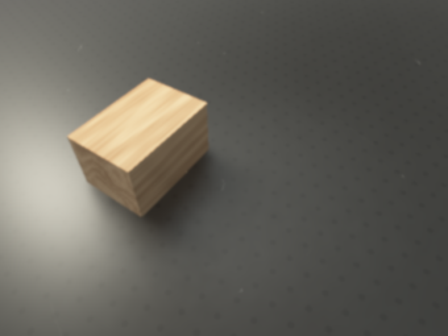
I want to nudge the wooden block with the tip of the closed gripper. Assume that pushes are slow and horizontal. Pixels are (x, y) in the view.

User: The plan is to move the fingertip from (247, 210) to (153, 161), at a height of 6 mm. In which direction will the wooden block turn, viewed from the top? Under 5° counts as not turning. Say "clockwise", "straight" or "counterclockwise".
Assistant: straight

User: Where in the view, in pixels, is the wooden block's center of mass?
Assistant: (145, 143)

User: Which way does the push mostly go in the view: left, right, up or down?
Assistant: left
